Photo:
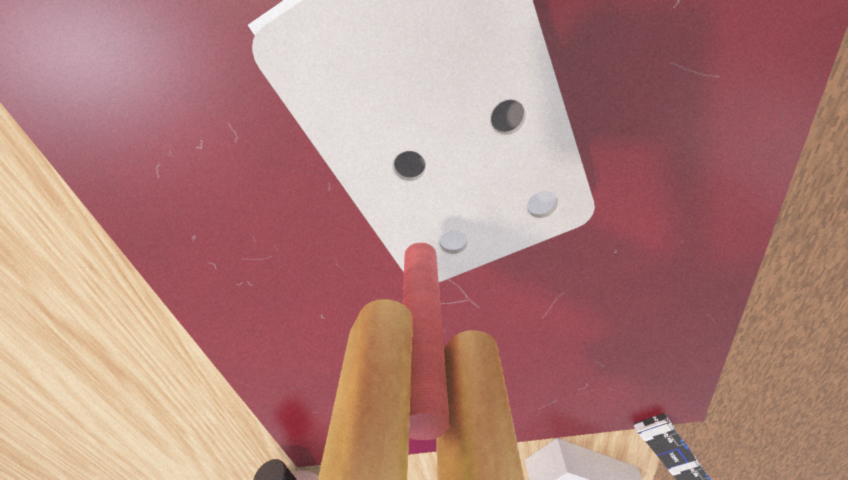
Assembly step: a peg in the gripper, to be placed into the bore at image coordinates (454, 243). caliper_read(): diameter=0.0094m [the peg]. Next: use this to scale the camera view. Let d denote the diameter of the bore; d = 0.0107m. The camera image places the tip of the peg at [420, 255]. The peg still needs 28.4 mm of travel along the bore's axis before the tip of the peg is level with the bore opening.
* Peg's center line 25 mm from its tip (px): [421, 321]
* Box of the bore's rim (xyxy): [439, 231, 468, 254]
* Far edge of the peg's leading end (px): [421, 267]
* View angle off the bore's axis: 35°
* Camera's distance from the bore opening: 14.3 cm
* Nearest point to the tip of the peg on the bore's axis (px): [460, 295]
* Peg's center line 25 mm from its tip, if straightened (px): [420, 318]
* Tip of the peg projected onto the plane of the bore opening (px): [420, 206]
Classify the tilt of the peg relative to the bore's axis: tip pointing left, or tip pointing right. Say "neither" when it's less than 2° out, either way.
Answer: neither
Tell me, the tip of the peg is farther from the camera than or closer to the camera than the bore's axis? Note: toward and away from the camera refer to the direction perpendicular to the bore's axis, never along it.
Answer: Closer
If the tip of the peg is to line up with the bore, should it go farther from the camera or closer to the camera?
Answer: Farther
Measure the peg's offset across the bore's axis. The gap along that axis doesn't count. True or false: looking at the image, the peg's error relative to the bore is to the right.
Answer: False
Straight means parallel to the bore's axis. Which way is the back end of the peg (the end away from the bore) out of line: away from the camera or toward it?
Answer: Away from the camera
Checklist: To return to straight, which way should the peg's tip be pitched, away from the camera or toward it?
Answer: The tip should be pitched 2° away from the camera.
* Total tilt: 2°
